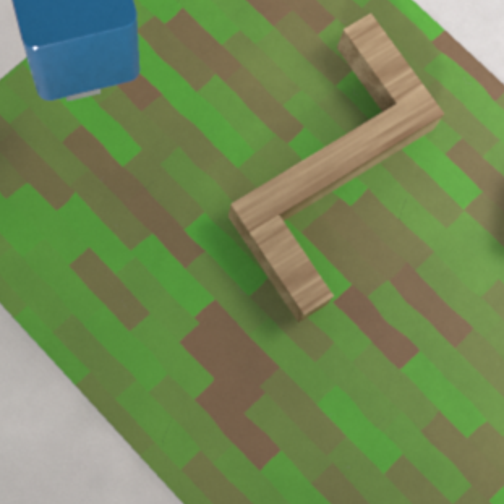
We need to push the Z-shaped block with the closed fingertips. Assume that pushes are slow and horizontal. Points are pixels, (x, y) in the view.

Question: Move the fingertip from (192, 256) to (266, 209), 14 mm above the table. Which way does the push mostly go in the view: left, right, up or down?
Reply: right

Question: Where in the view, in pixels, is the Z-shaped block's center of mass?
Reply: (335, 165)

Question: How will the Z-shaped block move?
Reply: It slides along with almost no turn.
